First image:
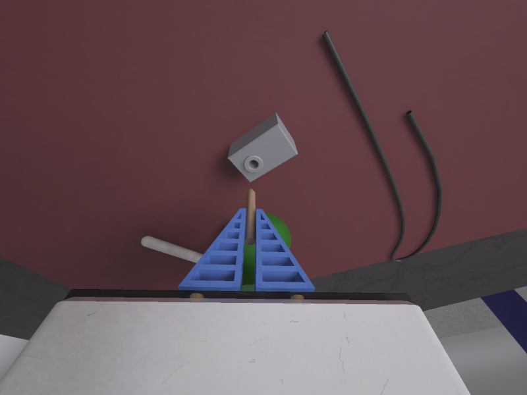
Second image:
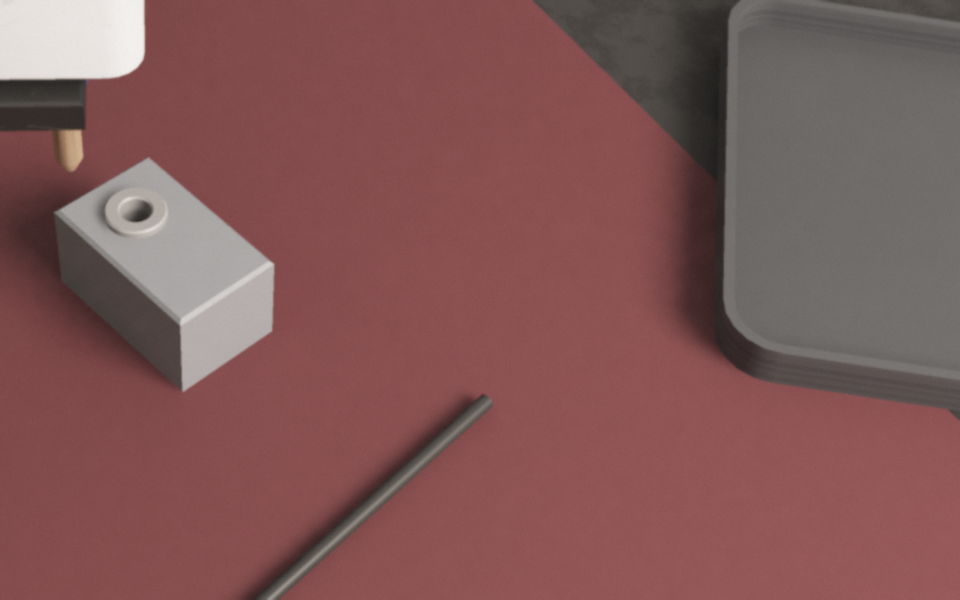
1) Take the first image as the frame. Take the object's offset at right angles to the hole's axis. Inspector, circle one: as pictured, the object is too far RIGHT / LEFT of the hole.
Left
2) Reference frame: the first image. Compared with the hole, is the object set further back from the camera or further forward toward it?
Further back
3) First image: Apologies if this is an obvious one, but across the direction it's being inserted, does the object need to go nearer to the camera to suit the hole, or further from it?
nearer
